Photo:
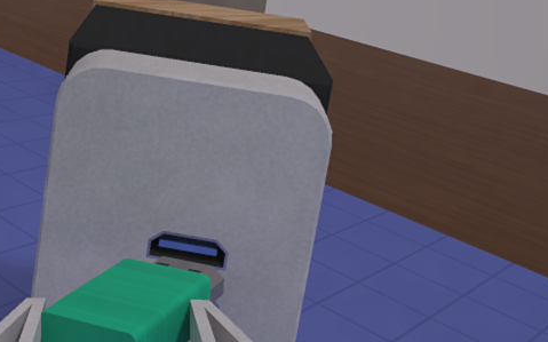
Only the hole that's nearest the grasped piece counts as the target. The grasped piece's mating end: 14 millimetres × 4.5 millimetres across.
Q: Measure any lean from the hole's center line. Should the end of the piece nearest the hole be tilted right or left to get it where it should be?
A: left
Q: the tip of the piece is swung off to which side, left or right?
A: right
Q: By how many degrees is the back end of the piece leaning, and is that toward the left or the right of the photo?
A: 23.2°, toward the left.
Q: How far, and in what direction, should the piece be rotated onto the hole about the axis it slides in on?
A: 8.7 degrees clockwise
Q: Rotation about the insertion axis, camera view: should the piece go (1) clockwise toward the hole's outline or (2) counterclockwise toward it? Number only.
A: 1
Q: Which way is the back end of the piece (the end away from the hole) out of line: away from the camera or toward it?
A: Toward it
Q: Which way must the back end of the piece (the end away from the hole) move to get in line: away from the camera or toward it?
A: Away from the camera
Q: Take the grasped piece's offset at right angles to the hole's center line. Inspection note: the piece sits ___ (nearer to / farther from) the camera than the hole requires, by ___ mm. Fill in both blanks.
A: Nearer to, 0.8 mm
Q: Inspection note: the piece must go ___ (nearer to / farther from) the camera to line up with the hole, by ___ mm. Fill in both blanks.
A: Farther from, 0.8 mm
